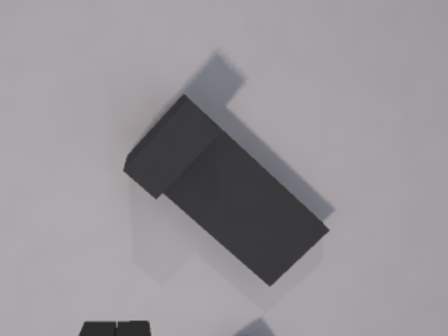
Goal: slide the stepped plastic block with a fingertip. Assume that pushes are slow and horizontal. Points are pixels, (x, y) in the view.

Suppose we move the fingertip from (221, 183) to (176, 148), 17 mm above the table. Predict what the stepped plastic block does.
It slides along with almost no turn.

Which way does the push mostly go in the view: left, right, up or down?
left
